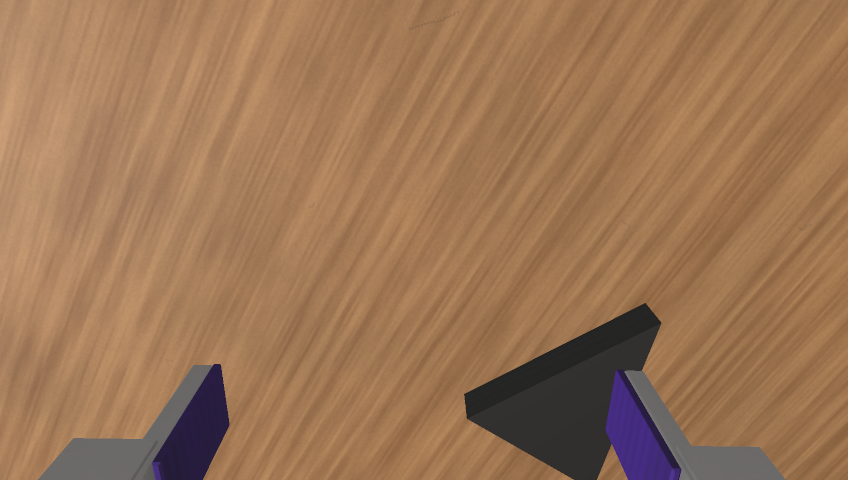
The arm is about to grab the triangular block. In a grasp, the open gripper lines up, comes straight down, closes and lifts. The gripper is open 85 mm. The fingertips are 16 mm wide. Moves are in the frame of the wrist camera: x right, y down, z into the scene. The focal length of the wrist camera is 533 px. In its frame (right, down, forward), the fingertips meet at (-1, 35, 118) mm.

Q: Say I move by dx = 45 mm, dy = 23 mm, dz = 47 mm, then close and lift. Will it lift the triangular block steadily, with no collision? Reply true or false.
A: false
